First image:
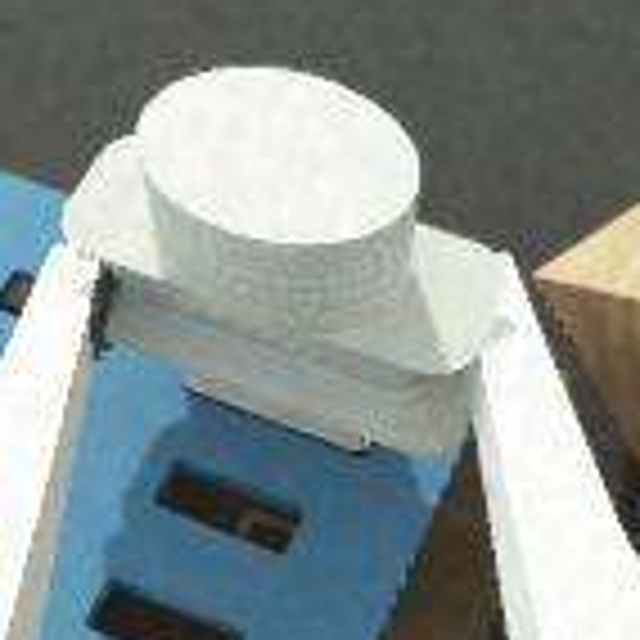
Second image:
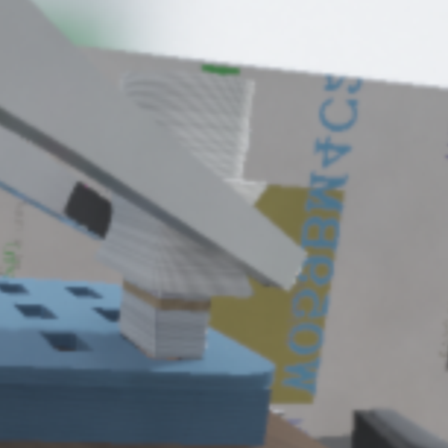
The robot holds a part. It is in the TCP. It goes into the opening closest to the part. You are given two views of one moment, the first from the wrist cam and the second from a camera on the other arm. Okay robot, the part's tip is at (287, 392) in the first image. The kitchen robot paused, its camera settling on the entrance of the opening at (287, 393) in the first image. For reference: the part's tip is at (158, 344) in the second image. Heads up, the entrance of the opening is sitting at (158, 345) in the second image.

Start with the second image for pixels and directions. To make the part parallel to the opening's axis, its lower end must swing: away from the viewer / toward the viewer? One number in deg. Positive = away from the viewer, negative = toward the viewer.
0

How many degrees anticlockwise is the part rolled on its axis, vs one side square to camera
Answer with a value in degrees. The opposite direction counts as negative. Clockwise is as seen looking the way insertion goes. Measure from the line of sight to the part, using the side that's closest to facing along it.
17

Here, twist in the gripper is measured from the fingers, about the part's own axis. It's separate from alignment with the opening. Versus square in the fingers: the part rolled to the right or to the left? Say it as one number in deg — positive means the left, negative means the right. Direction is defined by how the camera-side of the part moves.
24

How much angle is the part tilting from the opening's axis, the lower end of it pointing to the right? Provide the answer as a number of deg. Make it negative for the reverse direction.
0

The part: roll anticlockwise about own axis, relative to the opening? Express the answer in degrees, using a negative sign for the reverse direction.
0

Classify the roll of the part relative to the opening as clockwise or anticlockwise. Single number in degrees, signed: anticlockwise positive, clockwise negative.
0
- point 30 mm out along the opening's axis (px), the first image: (281, 257)
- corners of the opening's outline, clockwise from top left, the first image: (214, 330), (395, 397), (365, 460), (179, 390)
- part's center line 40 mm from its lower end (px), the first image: (278, 200)
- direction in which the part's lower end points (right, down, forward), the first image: [0.02, 0.53, 0.84]
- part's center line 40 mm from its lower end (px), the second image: (181, 126)
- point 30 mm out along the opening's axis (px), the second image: (175, 184)
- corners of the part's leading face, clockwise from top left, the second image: (119, 331), (164, 333), (203, 358), (152, 356)
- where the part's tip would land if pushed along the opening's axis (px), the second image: (158, 345)
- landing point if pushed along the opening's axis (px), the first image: (287, 392)
